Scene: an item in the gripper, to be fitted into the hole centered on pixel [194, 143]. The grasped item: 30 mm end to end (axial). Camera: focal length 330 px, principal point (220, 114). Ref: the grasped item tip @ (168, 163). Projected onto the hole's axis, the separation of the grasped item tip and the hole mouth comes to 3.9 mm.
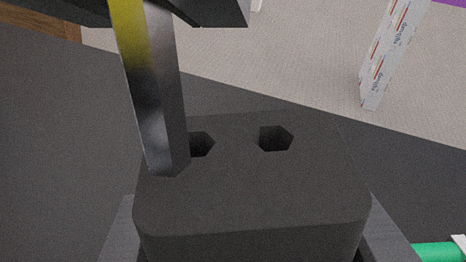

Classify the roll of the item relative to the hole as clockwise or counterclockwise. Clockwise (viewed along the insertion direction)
Clockwise
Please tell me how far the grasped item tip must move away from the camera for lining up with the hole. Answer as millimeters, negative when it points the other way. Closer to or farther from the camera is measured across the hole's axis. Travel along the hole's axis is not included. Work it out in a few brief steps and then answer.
Tip at (168, 163), hole at (194, 143)
Gap along the axis ≈ 3.9 mm
Pushed straight in, it lands at (172, 179)
Its miss has a component of 31.1 px toward the camera
Scale that way ≈ 4.2 px/mm
Offset = 31.1 / 4.2 = 7.4 mm
Answer: 7.4
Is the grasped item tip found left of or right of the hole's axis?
Left
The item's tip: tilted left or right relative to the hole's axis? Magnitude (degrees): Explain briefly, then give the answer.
Tip at (168, 163)
20 mm back along its center line: (145, 42)
If it were straight, that would be at (142, 42)
The difference has a component of 3.5 px right
At about 8.78 px/mm, that's 3.5 / 8.78 = 0.4 mm
Its back end leans asin(0.4 / 20) = 1° that way, so its tip points left
Answer: Left, 1°
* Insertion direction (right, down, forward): [0.06, 0.79, 0.61]
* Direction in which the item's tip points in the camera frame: [0.04, 0.79, 0.61]
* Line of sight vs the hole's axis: 47°
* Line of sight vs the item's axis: 45°
